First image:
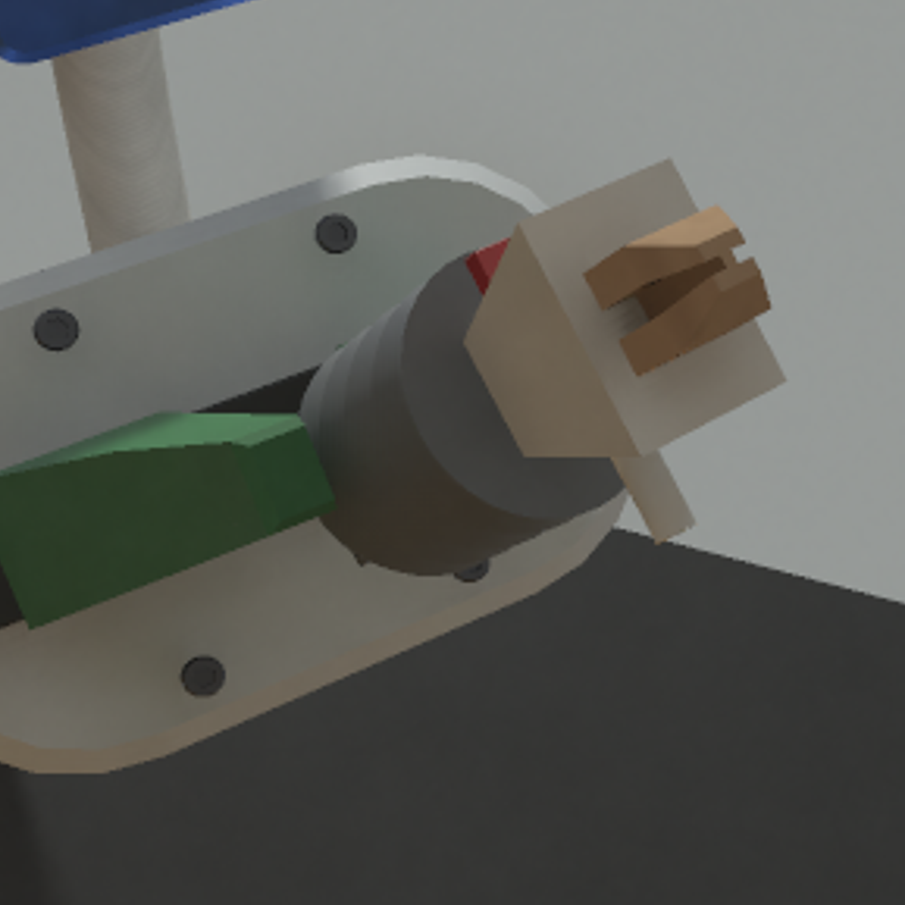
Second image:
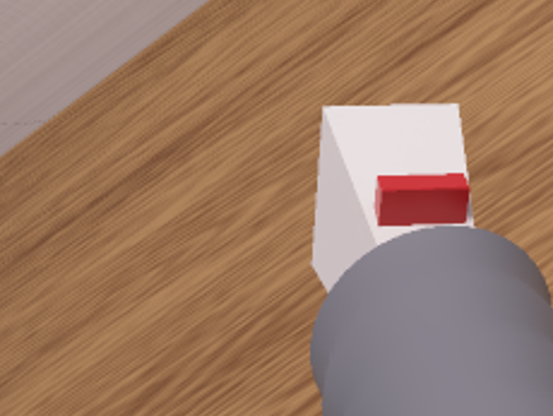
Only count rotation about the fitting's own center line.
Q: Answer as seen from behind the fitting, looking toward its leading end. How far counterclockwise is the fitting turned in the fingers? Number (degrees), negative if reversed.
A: -5
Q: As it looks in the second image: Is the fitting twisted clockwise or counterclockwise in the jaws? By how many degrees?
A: Clockwise, 5°
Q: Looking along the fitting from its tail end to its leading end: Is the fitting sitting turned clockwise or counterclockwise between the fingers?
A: Clockwise
